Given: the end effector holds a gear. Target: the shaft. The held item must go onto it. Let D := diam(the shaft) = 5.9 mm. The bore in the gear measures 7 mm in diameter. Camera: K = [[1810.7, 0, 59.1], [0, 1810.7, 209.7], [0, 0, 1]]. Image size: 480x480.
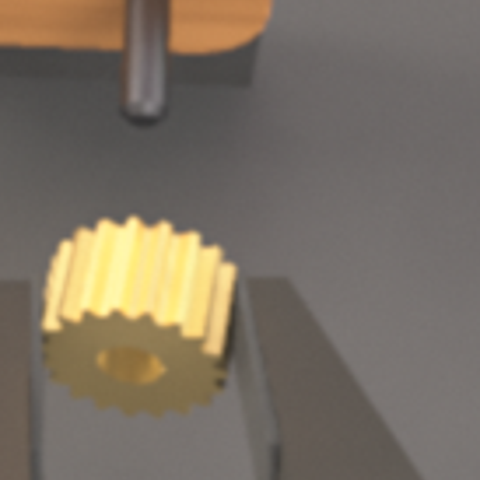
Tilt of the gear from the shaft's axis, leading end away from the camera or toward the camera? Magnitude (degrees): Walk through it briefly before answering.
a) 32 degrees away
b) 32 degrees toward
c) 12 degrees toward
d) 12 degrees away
If it were straight, the gear would be seen about 66° from end-on
It's seen about 54° from end-on
Its tail end leans 66 - 54 = 12° toward the camera, so its leading end points away from the camera
So: d
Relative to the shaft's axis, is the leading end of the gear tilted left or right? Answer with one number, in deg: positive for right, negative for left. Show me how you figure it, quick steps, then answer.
Leading end at [147, 278]
10 mm back along its center line: [133, 351]
If it were straight, that would be at [144, 360]
The difference has a component of 11.9 px left
At about 9.07 px/mm, that's 11.9 / 9.07 = 1.3 mm
Its tail end leans asin(1.3 / 10) = 7° that way, so its leading end points right
So: 7
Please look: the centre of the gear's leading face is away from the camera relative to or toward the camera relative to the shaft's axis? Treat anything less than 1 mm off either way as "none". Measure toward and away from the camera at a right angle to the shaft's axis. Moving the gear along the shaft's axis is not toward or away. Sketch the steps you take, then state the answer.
Leading end at [147, 278], shaft at [143, 120]
Gap along the axis ≈ 22.4 mm
Pushed straight on, it lands at [153, 107]
Its miss has a component of 14.0 px toward the camera
Scale that way ≈ 4.13 px/mm
Offset = 14.0 / 4.13 = 3.4 mm
So: Toward
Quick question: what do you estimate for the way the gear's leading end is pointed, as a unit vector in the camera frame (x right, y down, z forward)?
[0.19, -0.78, 0.60]
